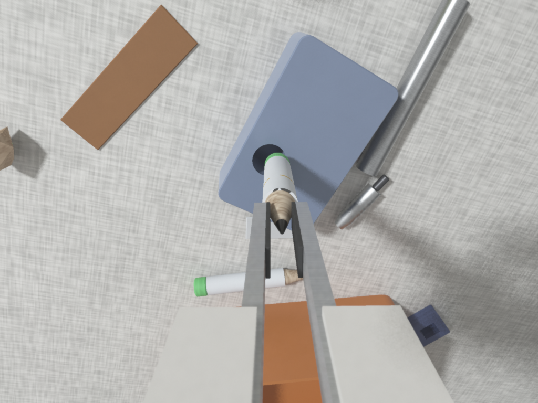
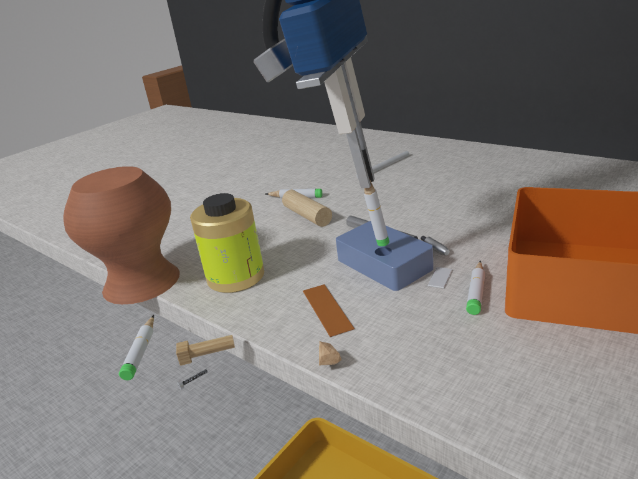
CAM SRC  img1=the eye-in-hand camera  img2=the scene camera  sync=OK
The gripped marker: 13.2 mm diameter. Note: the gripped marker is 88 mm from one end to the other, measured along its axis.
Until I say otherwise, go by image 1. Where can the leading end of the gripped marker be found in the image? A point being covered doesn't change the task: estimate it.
(277, 164)
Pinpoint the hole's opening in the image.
(269, 160)
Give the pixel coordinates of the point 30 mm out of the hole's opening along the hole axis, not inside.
(274, 183)
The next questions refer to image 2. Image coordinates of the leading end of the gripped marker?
(383, 243)
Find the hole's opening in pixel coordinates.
(383, 251)
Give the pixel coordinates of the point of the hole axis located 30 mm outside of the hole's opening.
(381, 226)
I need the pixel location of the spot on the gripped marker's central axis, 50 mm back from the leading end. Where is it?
(372, 202)
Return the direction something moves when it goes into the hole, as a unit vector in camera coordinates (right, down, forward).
[0.11, 0.88, 0.47]
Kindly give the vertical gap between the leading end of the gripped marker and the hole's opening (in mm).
7.6 mm
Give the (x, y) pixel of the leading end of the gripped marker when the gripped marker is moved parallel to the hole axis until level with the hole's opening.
(384, 249)
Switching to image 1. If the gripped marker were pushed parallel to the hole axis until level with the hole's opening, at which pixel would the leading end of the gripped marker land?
(275, 159)
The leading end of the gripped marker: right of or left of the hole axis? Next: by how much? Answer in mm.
right, 3.5 mm
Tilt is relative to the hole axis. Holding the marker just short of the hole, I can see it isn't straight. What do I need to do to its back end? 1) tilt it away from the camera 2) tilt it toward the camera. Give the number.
1
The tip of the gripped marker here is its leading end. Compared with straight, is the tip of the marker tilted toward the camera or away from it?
The tip is tilted 9° away from the camera.
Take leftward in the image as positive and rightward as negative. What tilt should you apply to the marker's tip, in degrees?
3°
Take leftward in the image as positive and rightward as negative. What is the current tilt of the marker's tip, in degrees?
-3°
